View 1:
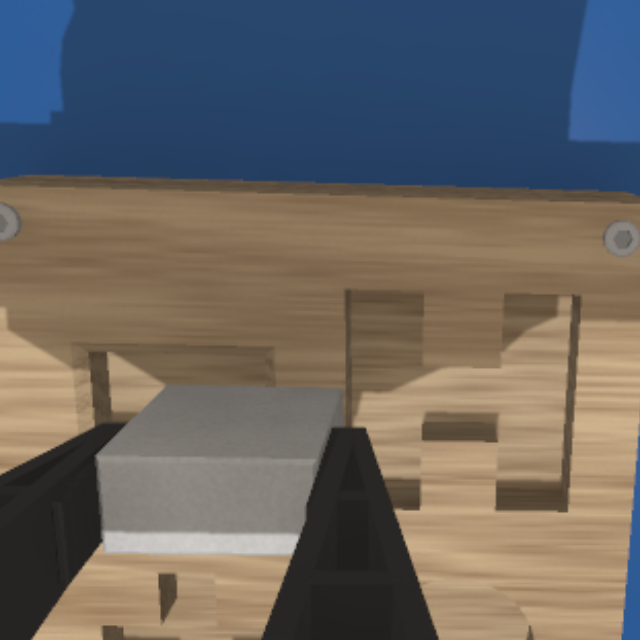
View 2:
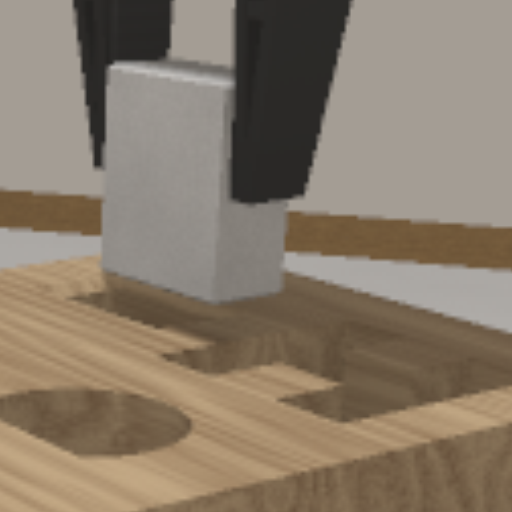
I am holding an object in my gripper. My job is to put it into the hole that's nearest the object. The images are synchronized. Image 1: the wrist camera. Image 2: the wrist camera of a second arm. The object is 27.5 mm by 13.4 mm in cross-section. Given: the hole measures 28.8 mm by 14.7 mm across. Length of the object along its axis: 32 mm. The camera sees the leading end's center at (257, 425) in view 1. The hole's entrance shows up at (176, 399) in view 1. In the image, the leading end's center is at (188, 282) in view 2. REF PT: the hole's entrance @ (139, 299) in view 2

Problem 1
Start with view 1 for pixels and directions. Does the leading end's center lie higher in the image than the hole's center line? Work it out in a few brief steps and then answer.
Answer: Leading end at (257, 425), hole at (176, 399)
Gap along the axis ≈ 6.0 mm
Pushed straight in, it lands at (264, 413)
Its miss has a component of 14.6 px down in the image
Scale that way ≈ 5.74 px/mm
Offset = 14.6 / 5.74 = 2.5 mm
Answer: no
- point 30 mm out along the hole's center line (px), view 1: (113, 466)
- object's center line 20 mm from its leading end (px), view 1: (230, 471)
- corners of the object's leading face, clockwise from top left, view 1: (172, 386), (339, 390), (340, 462), (176, 459)
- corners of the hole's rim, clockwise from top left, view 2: (51, 288), (121, 276), (232, 311), (159, 324)
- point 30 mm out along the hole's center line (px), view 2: (147, 114)
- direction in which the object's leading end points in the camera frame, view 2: [0.01, 0.93, 0.37]
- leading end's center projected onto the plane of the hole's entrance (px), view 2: (186, 320)
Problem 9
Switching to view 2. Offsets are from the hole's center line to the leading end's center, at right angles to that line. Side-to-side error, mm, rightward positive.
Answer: 7.6 mm
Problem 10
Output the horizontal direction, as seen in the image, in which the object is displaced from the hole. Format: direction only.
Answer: right
